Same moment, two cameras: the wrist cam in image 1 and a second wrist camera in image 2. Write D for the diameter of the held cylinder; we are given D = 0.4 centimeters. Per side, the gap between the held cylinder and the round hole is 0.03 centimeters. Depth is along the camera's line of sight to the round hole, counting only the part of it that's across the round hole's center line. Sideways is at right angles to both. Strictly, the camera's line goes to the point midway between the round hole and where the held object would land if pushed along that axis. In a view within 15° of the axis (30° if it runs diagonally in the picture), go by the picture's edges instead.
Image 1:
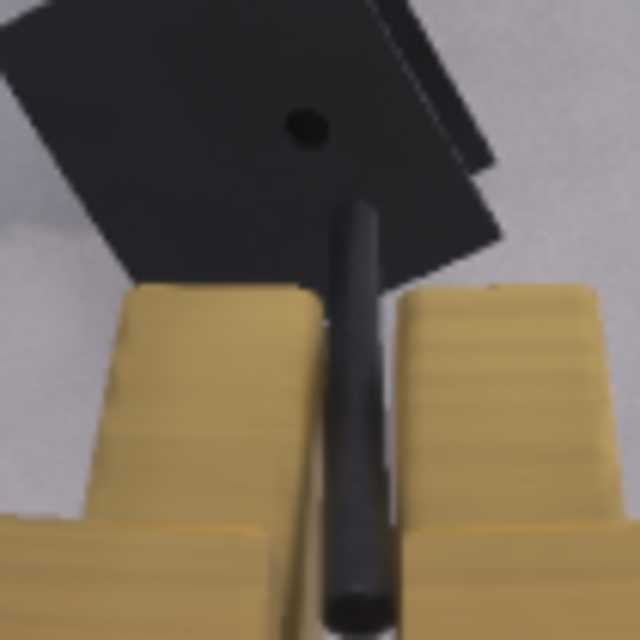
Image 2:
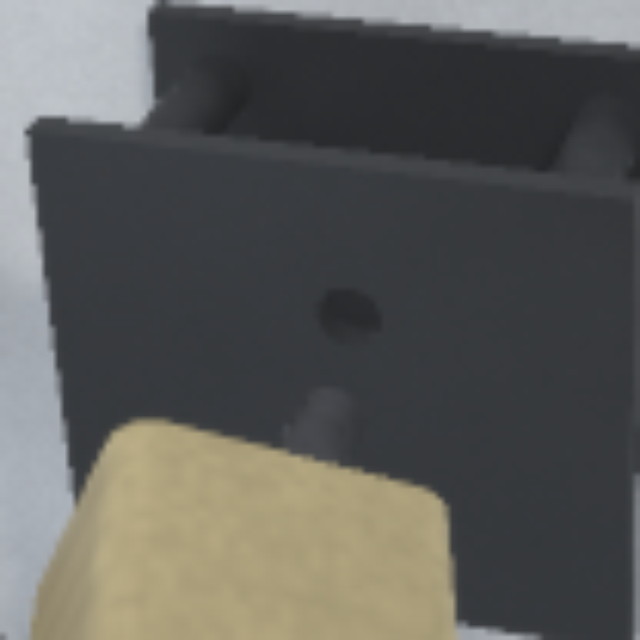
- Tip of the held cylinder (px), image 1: (354, 219)
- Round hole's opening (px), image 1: (306, 130)
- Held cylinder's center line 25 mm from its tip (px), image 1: (354, 369)
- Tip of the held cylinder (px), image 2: (332, 416)
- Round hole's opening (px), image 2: (349, 317)
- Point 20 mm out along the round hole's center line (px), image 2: (236, 507)
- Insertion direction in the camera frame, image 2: [0.27, -0.38, 0.88]
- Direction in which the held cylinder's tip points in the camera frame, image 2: [0.25, -0.34, 0.91]
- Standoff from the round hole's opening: 15.5 mm
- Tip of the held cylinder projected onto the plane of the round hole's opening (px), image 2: (411, 275)
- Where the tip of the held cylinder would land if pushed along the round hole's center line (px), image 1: (364, 152)
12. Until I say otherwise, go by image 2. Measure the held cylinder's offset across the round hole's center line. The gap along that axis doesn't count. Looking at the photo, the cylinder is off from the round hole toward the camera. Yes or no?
Yes
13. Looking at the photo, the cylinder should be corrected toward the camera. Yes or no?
No
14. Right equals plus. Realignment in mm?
-2.2 mm
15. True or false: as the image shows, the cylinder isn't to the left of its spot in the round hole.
True
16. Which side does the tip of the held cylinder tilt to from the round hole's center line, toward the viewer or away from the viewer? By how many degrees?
Can't tell exactly from this view: somewhere between 18° toward and 11° away. A closer look or another angle would help.
